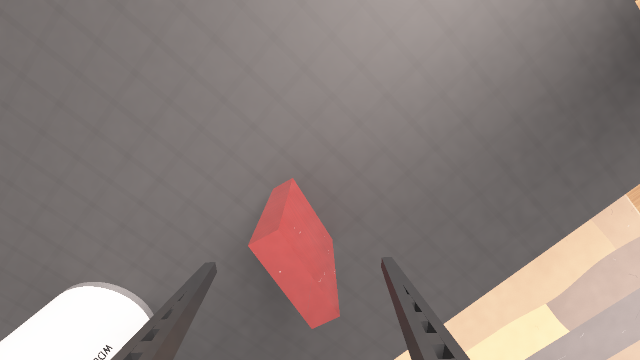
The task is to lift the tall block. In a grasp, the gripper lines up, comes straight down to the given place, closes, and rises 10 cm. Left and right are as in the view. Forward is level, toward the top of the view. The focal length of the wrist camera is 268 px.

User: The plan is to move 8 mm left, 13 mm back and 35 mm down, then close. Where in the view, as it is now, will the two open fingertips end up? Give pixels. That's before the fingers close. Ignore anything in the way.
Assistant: [226, 247] and [350, 243]

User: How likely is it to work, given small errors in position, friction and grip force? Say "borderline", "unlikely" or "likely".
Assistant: likely
